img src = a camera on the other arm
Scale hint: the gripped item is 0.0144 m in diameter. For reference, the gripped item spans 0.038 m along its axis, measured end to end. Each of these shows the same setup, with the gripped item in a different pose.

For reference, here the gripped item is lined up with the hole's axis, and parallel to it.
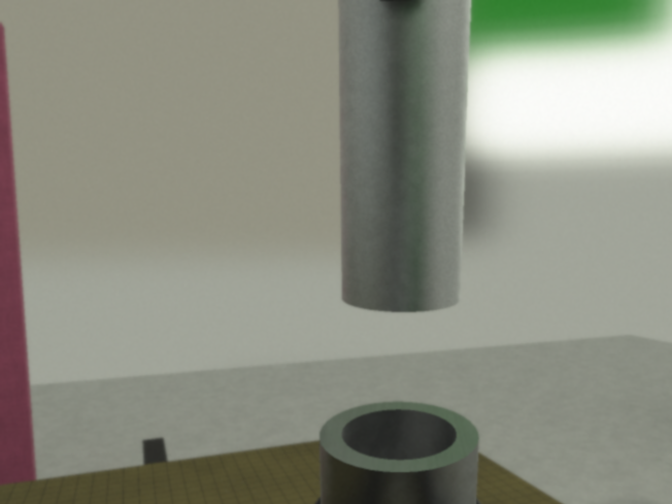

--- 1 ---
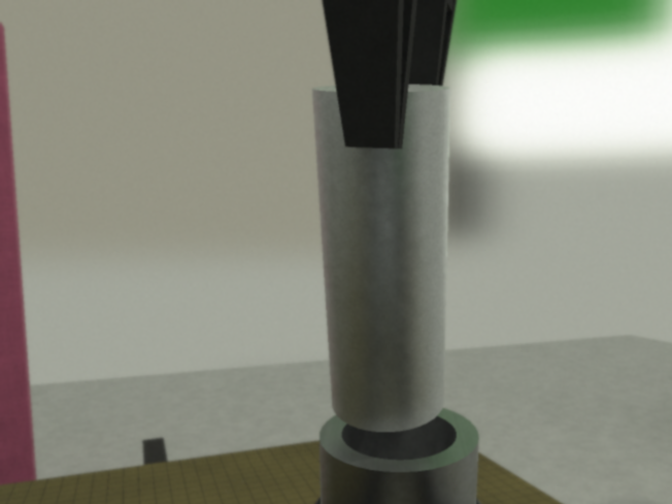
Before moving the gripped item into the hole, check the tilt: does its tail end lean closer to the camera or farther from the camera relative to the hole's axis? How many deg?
9.0 degrees closer
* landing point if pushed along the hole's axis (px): (387, 429)
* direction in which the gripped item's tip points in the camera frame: [0.00, 0.92, 0.39]

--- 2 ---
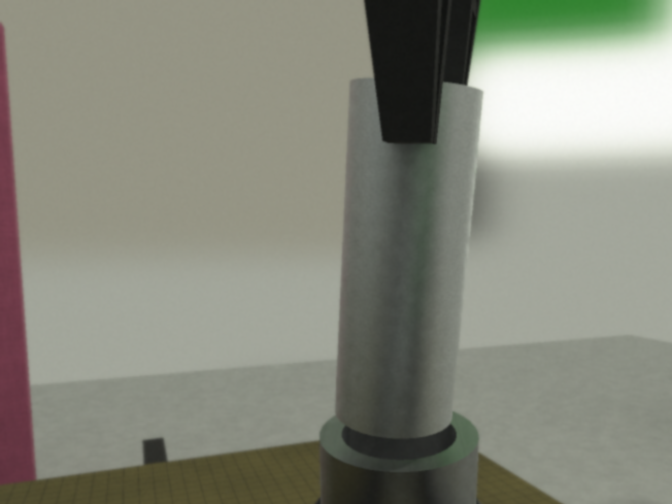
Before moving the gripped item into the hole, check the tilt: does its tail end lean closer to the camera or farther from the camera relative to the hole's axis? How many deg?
0.5 degrees closer
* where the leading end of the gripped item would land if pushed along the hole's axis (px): (393, 442)
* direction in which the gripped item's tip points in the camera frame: [-0.07, 0.97, 0.25]

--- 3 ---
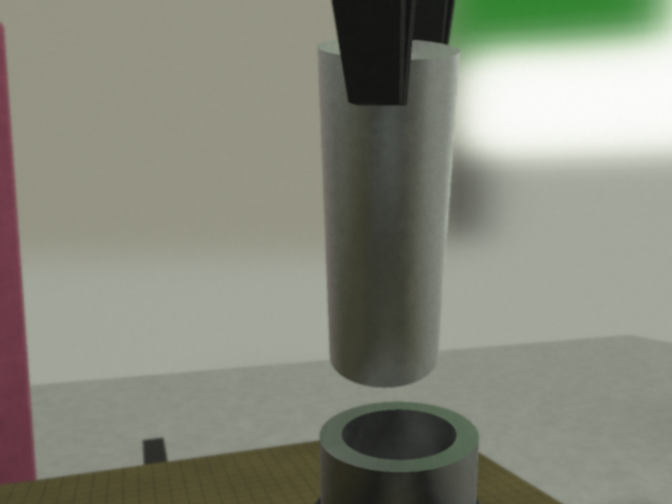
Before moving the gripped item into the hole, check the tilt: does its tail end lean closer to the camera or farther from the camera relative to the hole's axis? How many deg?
16.9 degrees closer
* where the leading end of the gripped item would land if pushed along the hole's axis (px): (383, 417)
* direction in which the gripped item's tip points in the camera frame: [-0.04, 0.86, 0.51]

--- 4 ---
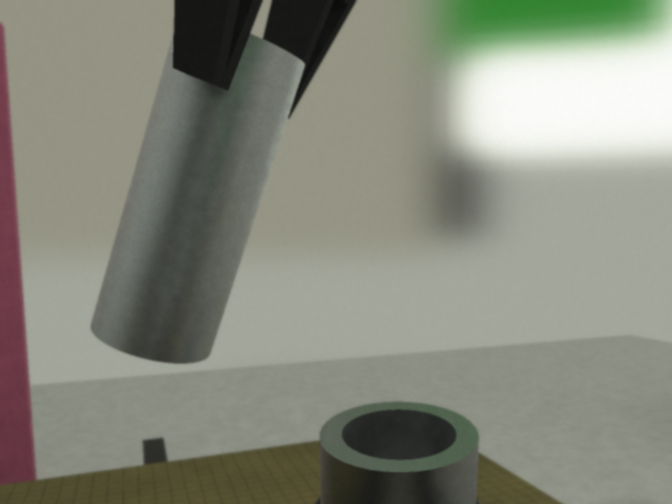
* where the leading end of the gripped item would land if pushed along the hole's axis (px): (160, 424)
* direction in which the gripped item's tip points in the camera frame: [-0.36, 0.92, 0.19]

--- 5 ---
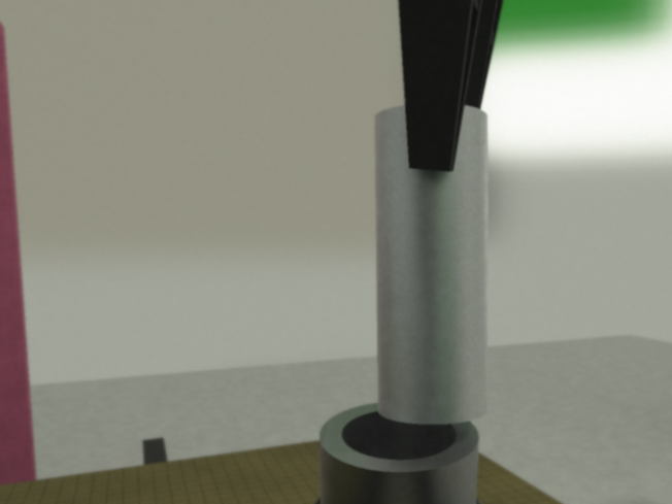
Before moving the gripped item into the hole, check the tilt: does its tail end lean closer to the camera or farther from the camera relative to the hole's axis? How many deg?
9.5 degrees farther
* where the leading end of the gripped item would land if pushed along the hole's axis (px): (432, 424)
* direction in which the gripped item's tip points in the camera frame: [0.01, 1.00, 0.08]

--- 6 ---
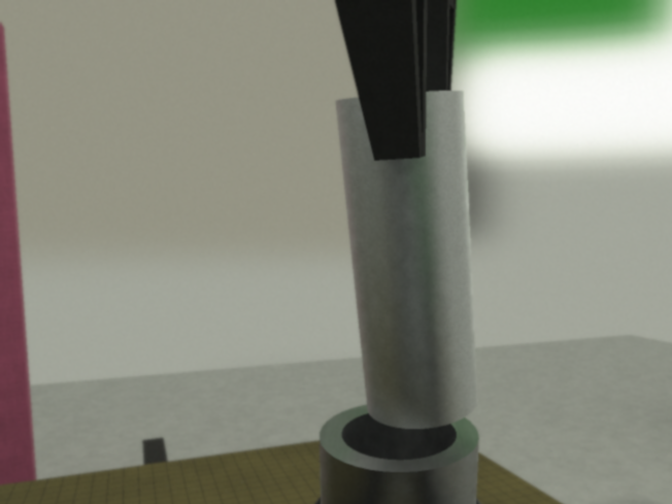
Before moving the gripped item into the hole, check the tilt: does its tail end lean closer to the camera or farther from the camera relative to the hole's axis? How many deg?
3.2 degrees closer
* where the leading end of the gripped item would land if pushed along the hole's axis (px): (421, 426)
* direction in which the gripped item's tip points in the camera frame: [0.07, 0.95, 0.29]

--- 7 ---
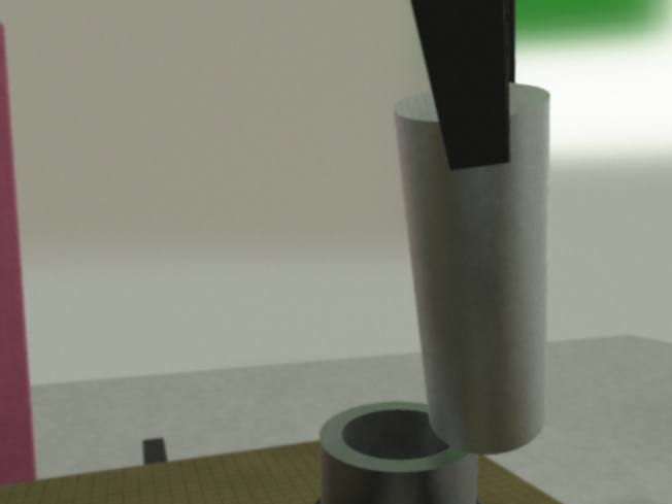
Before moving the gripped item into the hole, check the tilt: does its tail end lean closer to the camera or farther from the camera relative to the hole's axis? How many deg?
17.7 degrees closer
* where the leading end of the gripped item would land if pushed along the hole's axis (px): (485, 441)
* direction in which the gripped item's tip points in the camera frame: [0.10, 0.85, 0.52]
